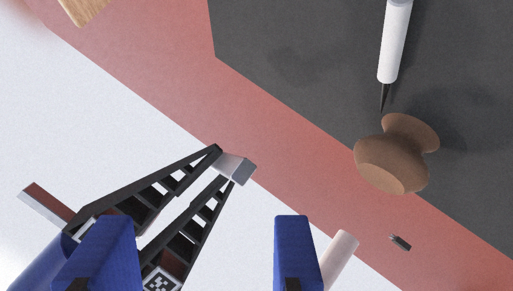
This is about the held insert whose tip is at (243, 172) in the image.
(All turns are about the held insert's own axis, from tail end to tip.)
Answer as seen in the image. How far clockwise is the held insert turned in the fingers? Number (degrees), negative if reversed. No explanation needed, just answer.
-4

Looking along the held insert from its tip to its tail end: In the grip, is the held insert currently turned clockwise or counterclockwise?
counterclockwise

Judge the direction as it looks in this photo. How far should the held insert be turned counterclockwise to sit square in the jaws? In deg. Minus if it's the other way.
-4
